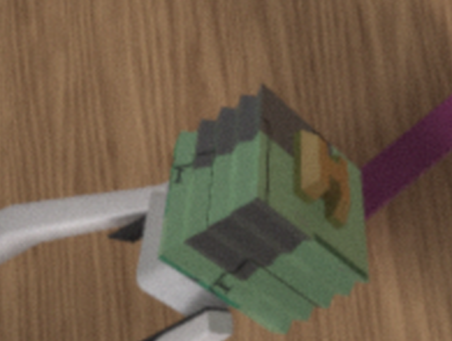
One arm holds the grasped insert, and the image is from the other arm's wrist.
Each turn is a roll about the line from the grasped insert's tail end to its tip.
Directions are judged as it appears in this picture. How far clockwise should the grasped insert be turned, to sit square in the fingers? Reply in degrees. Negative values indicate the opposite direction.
-18.9
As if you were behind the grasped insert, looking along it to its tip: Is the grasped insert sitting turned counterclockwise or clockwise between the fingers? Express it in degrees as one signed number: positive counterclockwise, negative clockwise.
18.9
